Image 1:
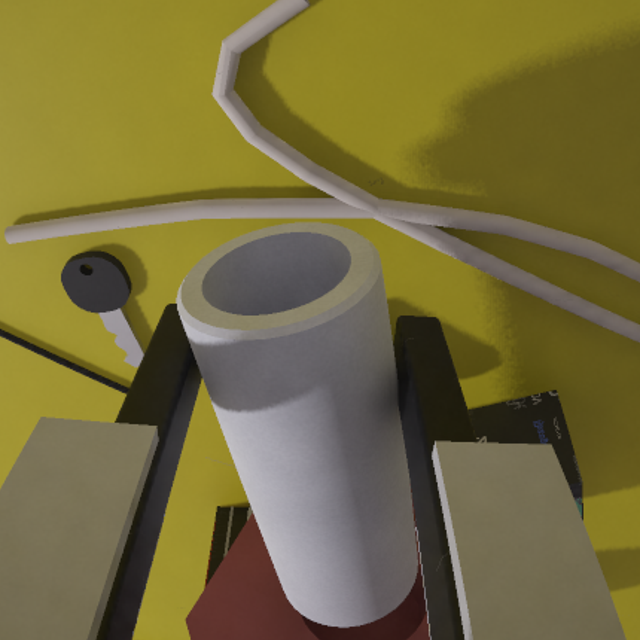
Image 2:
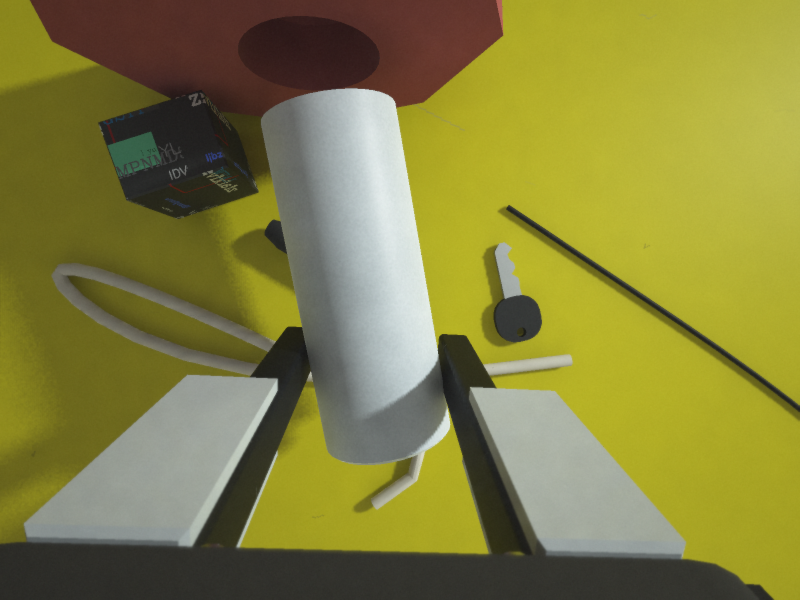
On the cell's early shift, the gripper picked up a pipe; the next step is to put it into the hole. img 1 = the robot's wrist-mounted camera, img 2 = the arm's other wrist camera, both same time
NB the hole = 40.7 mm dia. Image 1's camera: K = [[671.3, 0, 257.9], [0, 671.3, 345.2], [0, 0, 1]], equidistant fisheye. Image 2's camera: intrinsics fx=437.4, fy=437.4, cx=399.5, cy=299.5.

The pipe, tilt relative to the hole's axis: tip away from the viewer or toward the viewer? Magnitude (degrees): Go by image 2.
3 deg toward

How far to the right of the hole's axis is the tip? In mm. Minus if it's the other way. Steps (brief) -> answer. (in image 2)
Tip at (329, 116), hole at (311, 59)
Gap along the axis ≈ 16.9 mm
Pushed straight in, it lands at (326, 59)
Its miss has a component of 15.8 px to the right
Scale that way ≈ 3.43 px/mm
Offset = 15.8 / 3.43 = 4.6 mm
Answer: 4.6

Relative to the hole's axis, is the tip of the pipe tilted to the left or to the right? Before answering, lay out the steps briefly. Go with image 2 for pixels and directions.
Tip at (329, 116)
50 mm back along its center line: (360, 281)
If it were straight, that would be at (337, 284)
The difference has a component of 23.3 px to the right
At about 3.3 px/mm, that's 23.3 / 3.3 = 7.1 mm
Its back end leans asin(7.1 / 50) = 8° that way, so its tip points to the left
Answer: Left
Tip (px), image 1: (349, 567)
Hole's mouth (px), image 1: (363, 594)
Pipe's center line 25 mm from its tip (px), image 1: (336, 515)
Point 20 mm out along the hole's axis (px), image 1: (365, 562)
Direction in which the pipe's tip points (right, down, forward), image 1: [0.23, 0.78, 0.58]
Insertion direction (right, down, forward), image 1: [0.10, 0.74, 0.66]
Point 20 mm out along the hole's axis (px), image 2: (314, 127)
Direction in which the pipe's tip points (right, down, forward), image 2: [-0.17, -0.98, -0.10]
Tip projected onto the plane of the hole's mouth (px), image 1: (348, 593)

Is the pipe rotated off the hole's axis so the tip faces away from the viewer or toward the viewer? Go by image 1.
Toward
